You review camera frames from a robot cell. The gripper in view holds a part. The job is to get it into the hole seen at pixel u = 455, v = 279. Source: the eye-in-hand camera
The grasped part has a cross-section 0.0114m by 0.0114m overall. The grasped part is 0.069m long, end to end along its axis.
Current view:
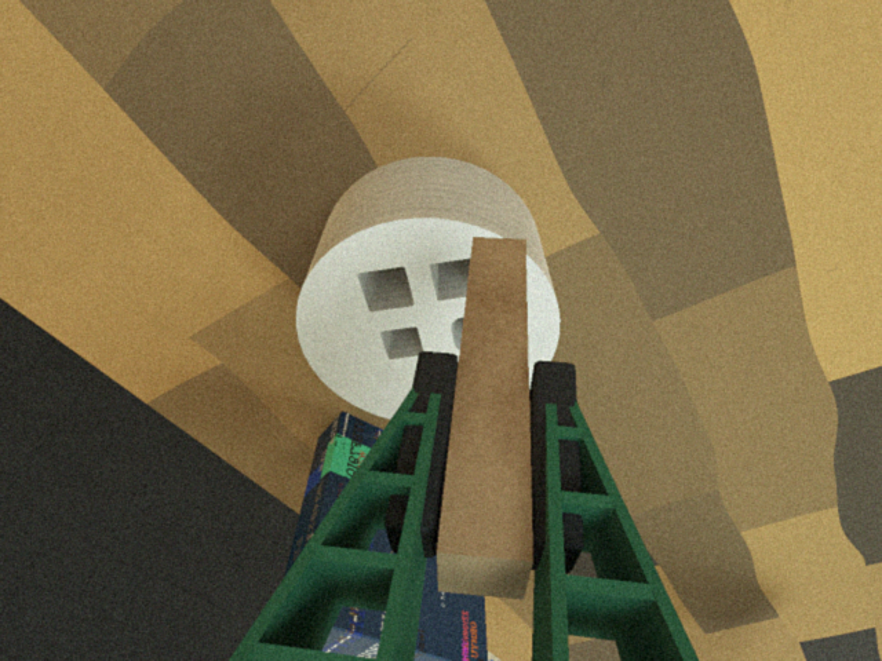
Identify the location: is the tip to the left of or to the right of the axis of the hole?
Right
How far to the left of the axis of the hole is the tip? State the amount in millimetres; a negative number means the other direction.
-11.0
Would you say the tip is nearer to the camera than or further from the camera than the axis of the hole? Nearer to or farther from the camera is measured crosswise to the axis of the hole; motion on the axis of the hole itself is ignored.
Nearer
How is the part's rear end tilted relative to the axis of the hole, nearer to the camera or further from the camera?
Further
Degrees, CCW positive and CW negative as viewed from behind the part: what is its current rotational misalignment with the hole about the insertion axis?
-10°
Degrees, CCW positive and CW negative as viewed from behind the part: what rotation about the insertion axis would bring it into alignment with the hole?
10°
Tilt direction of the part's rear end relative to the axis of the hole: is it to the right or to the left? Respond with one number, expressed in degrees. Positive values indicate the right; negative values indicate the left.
-6
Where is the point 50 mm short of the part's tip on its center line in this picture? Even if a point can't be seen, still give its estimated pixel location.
(488, 449)
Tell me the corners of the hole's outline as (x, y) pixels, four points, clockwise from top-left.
(428, 264), (474, 257), (480, 294), (437, 301)
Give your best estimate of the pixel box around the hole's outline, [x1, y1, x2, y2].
[428, 257, 480, 301]
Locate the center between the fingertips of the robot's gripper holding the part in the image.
(494, 374)
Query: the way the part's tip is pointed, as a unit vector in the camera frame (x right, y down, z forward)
[0.10, -0.67, 0.73]
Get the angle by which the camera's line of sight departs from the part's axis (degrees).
35 degrees
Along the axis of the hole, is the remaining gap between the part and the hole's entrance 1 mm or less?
No
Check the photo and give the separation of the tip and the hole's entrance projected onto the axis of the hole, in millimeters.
28.0 mm
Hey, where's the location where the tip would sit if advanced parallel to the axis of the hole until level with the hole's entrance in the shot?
(490, 204)
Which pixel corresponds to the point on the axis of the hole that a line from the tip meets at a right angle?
(456, 342)
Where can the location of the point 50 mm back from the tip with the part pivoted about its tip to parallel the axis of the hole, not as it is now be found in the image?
(522, 436)
